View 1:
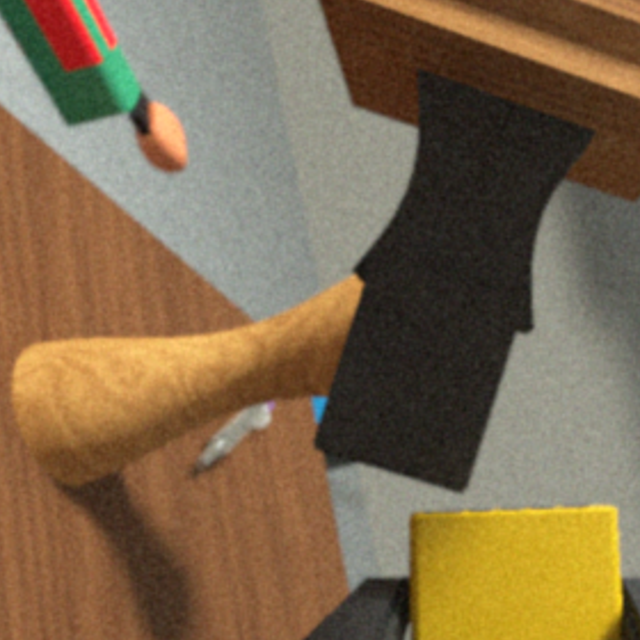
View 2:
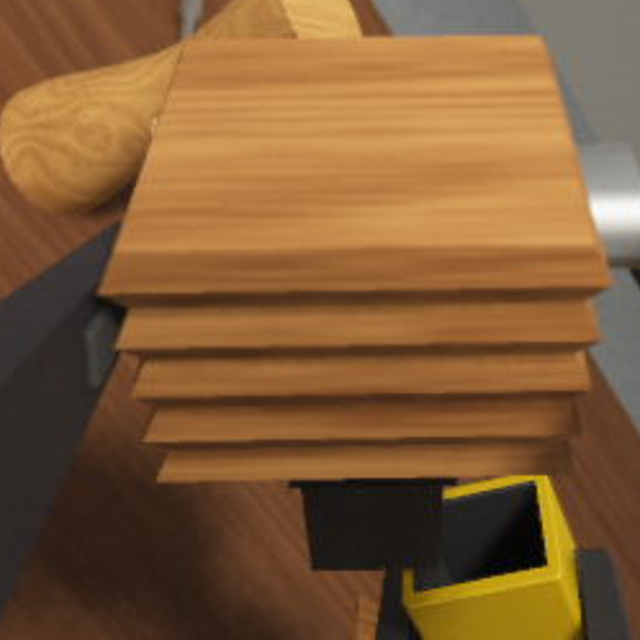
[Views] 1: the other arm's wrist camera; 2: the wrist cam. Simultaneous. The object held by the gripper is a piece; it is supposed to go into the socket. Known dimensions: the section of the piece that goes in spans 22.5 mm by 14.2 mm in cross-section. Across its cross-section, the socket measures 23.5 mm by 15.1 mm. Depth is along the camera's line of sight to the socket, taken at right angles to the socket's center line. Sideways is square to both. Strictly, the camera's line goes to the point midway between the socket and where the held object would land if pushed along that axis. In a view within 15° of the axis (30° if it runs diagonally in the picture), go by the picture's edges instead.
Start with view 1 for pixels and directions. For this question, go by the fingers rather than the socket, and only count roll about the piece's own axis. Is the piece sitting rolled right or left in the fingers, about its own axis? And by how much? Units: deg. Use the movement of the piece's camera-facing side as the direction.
0°

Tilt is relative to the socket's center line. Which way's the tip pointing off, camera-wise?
Away from the camera.

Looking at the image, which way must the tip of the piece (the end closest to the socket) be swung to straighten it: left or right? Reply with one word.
right

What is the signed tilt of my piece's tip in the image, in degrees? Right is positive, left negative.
-19°
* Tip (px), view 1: (392, 467)
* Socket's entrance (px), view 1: (507, 509)
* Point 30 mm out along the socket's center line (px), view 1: (500, 315)
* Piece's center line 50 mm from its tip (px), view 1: (492, 152)
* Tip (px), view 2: (376, 529)
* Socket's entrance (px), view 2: (476, 534)
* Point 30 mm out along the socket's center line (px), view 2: (425, 426)
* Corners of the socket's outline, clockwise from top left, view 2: (415, 508), (532, 483), (544, 563), (416, 589)
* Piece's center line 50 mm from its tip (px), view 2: (369, 364)
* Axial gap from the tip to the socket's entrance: 7 mm
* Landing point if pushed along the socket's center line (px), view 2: (388, 552)
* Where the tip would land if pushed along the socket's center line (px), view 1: (392, 514)

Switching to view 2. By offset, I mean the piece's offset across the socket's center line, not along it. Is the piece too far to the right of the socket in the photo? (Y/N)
N

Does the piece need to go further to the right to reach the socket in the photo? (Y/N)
Y

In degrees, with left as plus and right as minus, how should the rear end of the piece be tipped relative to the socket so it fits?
+13°

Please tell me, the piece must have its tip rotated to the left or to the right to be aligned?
To the right.
